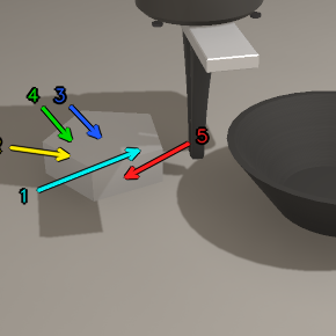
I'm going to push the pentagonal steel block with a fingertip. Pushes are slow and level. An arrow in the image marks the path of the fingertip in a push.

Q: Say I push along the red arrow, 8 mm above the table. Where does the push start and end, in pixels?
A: From [188, 143] to [126, 176]

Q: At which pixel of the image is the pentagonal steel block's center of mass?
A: [106, 151]

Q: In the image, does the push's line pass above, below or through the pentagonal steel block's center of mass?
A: Below it

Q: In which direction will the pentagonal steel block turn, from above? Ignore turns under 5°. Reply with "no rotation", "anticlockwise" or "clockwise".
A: clockwise
